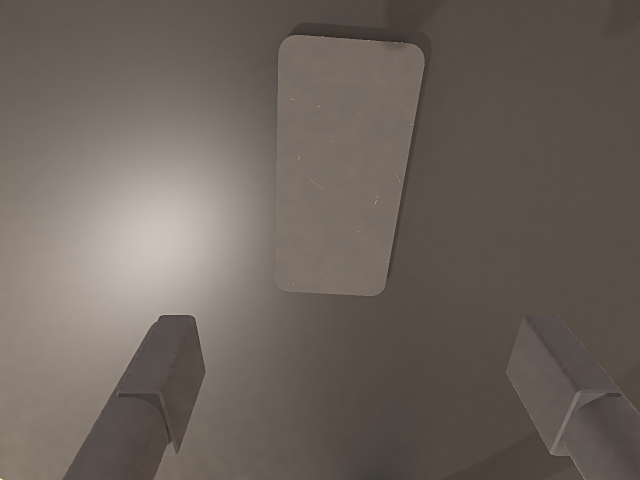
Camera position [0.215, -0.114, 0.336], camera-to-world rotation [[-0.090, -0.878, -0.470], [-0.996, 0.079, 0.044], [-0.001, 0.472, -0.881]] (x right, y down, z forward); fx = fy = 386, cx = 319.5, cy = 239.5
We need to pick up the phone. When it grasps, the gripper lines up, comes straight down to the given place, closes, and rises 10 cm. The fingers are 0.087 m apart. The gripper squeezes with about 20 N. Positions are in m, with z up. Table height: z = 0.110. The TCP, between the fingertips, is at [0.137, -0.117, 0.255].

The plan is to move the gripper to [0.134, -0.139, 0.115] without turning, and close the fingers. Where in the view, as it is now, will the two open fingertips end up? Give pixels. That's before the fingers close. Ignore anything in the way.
[302, 180] and [447, 180]

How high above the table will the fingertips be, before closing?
0.005 m

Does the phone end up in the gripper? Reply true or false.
false
